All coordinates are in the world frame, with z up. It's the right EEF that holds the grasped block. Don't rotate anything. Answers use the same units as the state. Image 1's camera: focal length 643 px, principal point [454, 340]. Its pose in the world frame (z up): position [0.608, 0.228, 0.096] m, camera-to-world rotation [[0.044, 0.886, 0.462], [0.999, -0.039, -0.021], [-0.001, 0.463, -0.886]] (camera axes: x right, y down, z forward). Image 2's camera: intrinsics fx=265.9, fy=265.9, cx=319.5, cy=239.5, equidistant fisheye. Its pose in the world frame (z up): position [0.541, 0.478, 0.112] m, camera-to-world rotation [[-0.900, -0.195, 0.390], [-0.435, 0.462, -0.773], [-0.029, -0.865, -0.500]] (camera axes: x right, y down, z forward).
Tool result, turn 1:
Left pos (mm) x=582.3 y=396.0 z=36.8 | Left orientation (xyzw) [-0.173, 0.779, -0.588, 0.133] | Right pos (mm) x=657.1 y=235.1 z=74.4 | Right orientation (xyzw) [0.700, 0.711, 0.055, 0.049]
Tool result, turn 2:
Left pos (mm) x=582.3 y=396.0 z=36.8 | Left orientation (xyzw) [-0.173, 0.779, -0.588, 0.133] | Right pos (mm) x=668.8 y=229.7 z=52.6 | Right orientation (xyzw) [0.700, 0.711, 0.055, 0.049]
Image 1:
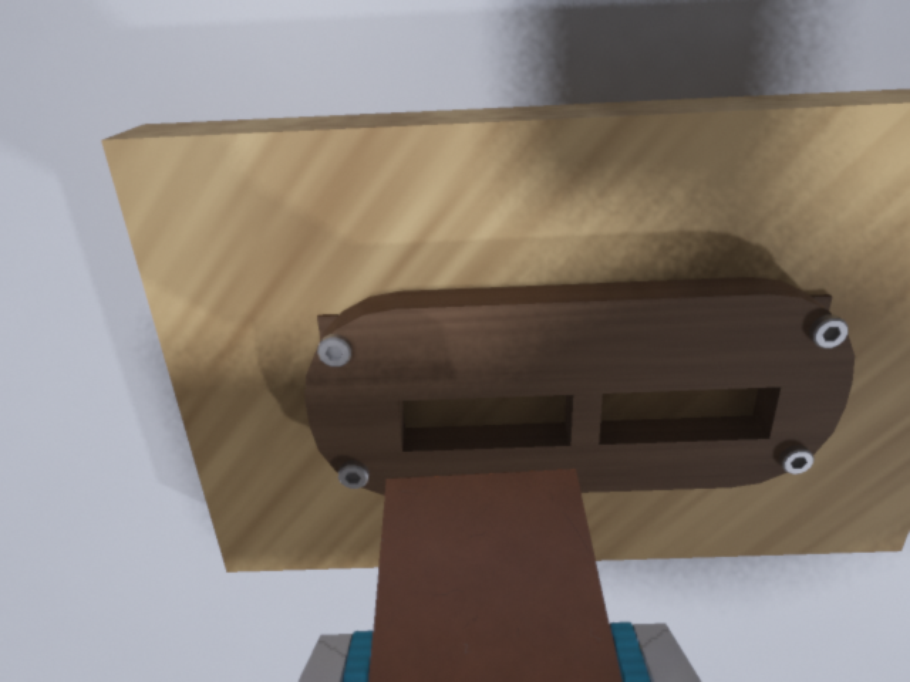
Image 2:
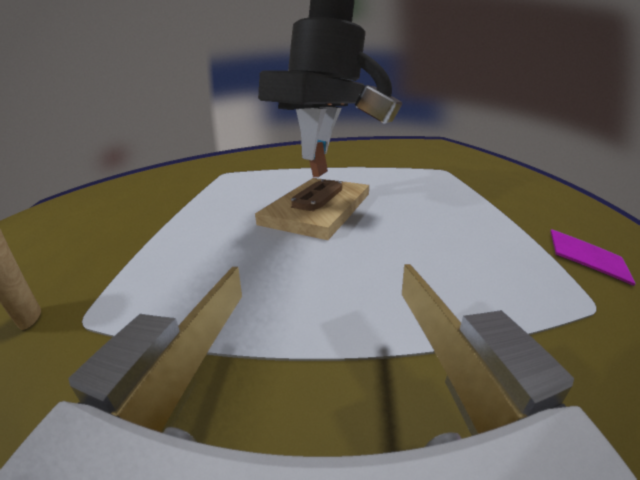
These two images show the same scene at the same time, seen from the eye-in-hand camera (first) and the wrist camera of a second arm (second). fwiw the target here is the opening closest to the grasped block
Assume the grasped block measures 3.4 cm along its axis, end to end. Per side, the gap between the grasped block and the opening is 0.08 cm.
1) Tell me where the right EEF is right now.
x=668.8 y=229.7 z=52.6
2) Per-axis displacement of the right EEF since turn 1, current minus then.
x=11.7 y=-5.4 z=-21.8
